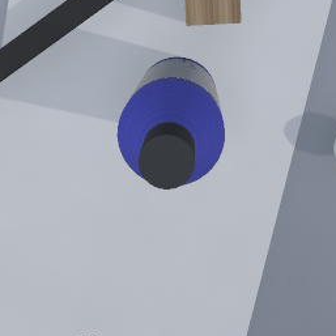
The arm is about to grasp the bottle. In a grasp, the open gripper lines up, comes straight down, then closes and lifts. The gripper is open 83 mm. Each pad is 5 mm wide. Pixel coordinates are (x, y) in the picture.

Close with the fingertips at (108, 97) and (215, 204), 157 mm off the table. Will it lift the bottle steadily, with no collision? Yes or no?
Yes
